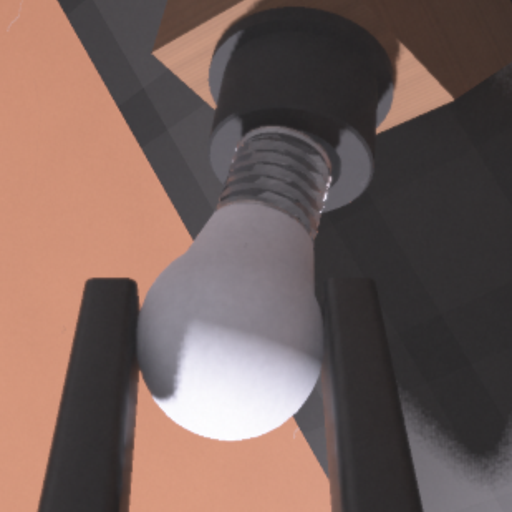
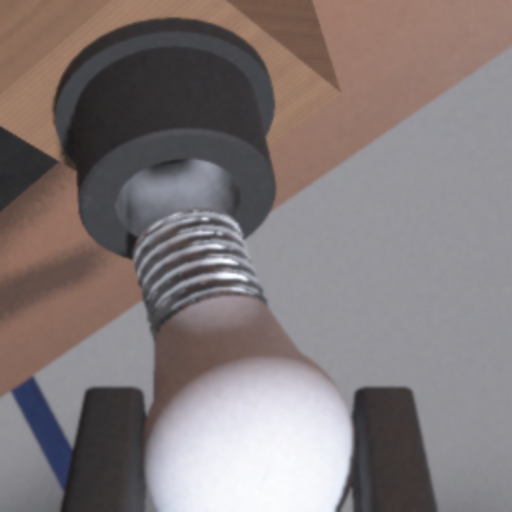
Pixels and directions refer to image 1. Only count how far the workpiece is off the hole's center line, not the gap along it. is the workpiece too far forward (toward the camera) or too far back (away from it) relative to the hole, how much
too far forward, 4 mm

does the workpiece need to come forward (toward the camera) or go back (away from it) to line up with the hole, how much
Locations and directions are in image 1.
back, 4 mm

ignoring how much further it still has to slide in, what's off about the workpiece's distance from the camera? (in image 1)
it's too close

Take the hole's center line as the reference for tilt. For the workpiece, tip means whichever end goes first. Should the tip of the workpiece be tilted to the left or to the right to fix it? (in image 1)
The tip should be tilted to the left.

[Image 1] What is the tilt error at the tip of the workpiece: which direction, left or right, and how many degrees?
Right, 7°
